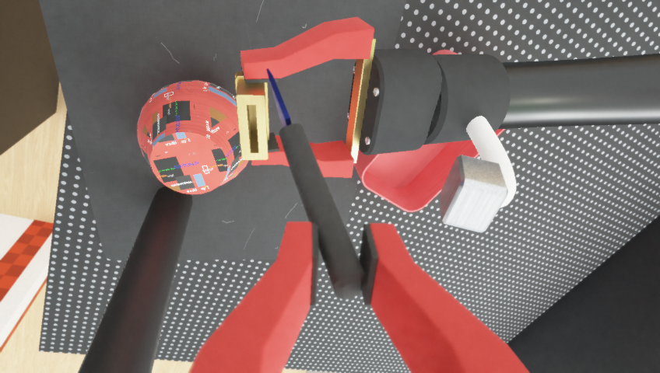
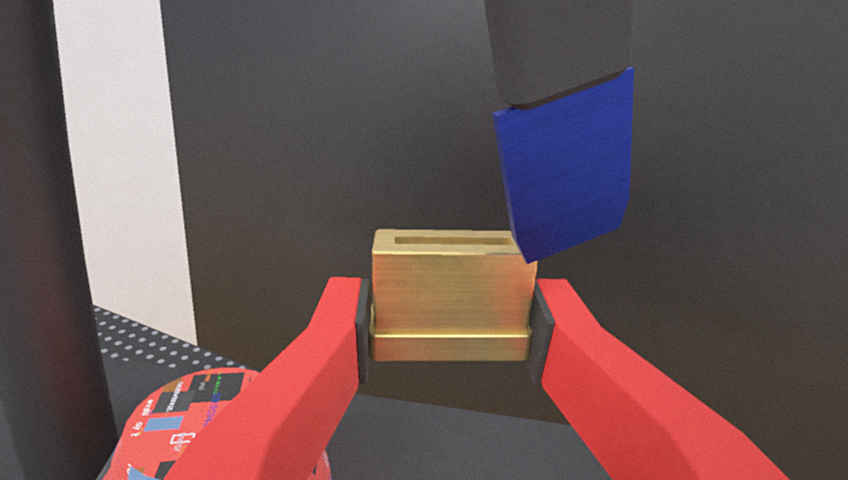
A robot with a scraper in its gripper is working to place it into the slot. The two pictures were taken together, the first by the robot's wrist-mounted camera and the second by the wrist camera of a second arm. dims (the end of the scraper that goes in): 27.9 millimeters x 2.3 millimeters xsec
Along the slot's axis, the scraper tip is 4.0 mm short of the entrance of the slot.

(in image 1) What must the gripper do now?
Tilt the scraper's tail end 12 degrees left and 16 degrees toward the camera, pivoting on its tip. Turn it 13 degrees clockwise, as seen from its tail end. Move the scraper 11 mm left and 27 mm away from the camera. Then slide it straight in.
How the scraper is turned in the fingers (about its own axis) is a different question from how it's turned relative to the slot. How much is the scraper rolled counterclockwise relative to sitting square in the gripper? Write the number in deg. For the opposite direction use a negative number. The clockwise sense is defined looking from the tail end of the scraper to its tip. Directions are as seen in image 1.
8
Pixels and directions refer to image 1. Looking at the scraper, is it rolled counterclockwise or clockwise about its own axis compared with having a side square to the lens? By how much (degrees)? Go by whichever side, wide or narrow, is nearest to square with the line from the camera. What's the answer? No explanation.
5 degrees clockwise
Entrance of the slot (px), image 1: (253, 130)
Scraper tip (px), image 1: (272, 87)
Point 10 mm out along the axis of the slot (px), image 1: (252, 139)
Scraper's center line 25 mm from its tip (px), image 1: (285, 122)
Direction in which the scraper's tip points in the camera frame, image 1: [-0.34, -0.79, 0.50]
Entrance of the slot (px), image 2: (453, 240)
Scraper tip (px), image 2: (572, 244)
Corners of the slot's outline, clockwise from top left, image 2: (394, 236), (509, 237), (514, 245), (394, 243)
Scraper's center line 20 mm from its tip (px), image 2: (568, 168)
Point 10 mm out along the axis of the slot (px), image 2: (455, 203)
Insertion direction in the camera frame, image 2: [-0.03, 0.92, 0.38]
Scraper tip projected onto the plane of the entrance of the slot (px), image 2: (569, 260)
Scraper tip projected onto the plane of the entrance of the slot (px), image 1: (272, 84)
